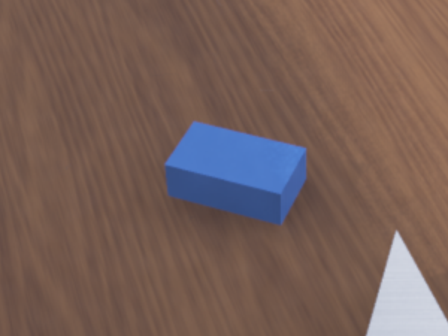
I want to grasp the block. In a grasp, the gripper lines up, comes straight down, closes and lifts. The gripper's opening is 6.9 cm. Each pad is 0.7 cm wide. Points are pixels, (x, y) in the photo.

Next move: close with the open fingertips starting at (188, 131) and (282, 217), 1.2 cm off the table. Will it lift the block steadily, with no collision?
Yes.
